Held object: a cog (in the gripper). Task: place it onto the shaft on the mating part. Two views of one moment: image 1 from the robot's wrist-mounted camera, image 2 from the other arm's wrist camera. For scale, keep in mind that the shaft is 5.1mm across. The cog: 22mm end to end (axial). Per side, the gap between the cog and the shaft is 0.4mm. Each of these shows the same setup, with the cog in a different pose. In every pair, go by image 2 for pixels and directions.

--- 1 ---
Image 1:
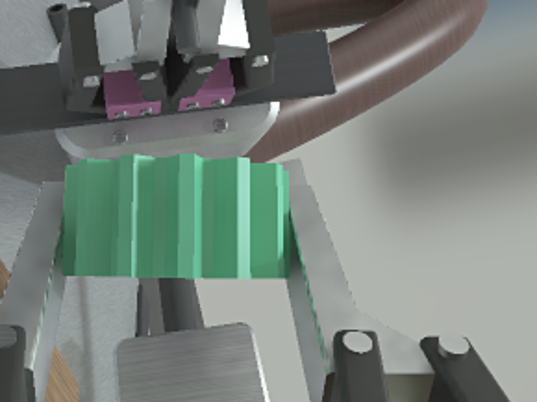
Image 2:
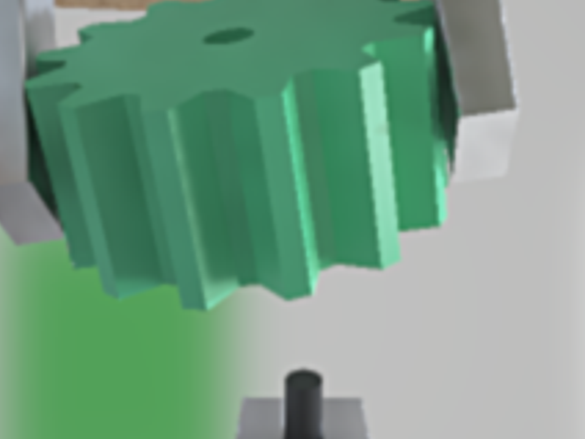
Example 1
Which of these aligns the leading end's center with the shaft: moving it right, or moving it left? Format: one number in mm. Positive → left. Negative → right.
-6.0
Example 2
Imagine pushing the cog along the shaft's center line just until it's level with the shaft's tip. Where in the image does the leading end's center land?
(258, 386)
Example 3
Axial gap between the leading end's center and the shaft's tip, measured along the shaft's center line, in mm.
24.8 mm

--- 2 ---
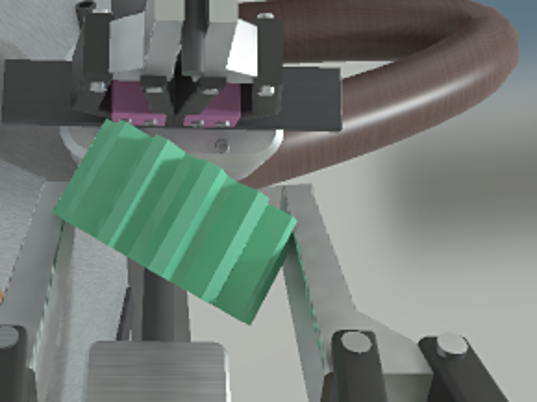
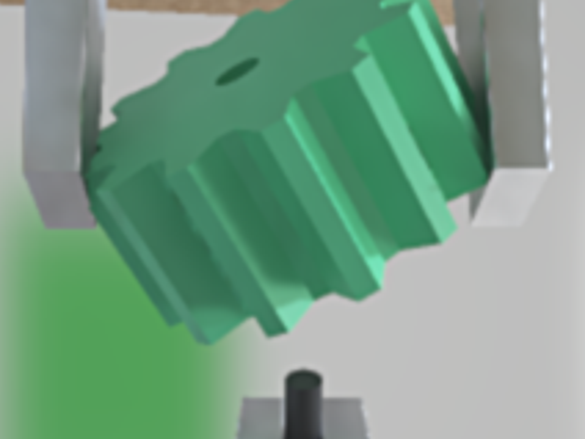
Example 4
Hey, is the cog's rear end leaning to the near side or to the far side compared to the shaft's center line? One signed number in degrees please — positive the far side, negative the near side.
-2
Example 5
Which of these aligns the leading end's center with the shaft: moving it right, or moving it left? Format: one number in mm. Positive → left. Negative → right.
1.9
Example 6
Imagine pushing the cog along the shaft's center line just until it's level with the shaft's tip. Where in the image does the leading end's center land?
(318, 373)
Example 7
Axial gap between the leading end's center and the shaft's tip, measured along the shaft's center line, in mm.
22.2 mm

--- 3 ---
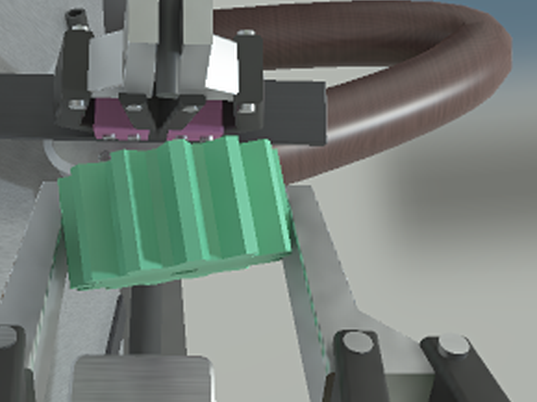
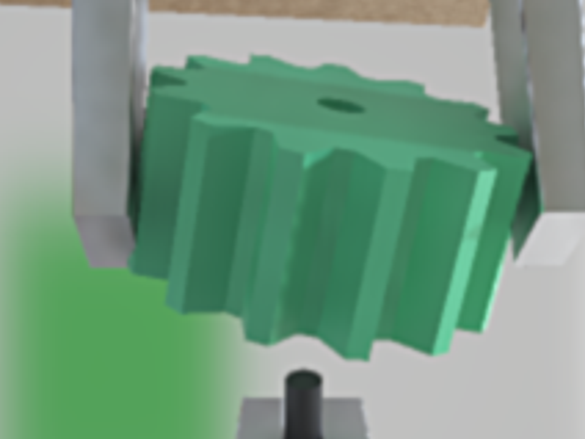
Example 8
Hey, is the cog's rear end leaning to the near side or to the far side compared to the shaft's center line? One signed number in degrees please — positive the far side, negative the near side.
5
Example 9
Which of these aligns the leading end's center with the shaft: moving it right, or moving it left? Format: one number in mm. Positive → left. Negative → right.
0.2
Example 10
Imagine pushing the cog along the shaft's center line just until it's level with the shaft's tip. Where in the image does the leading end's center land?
(305, 378)
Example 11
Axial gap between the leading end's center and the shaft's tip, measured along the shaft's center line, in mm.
15.6 mm

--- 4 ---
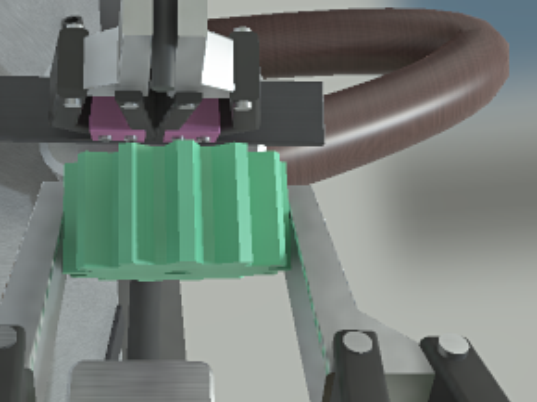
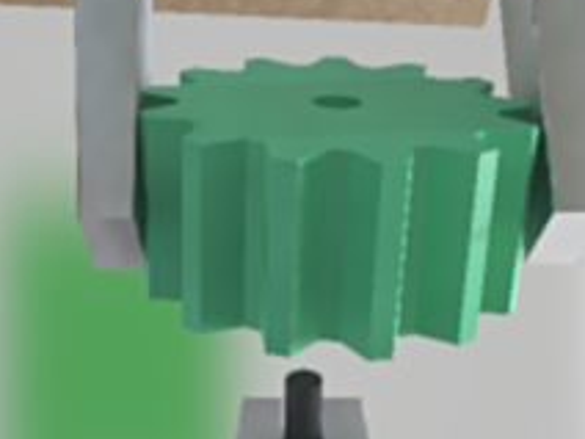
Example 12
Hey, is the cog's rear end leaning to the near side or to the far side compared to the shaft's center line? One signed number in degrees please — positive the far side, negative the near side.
4
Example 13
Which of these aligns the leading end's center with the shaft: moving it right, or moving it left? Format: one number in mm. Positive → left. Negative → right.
2.7
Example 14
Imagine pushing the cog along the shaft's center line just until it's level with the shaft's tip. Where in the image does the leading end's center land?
(324, 386)
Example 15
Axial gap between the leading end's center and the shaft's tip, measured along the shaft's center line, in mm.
16.5 mm

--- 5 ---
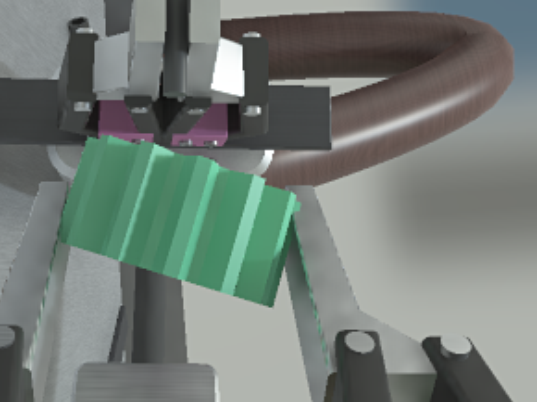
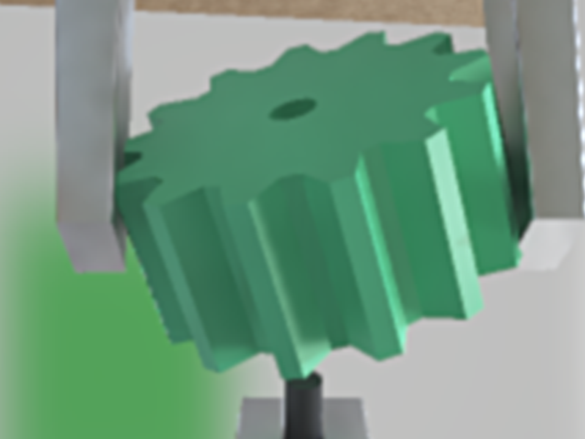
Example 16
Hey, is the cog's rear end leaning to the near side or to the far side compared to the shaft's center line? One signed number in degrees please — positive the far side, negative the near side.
-2
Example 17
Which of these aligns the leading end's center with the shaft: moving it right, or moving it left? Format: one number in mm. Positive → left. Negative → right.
4.1
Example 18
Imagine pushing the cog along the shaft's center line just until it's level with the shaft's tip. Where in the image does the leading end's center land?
(334, 379)
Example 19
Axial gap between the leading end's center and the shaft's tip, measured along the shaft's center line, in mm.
16.5 mm
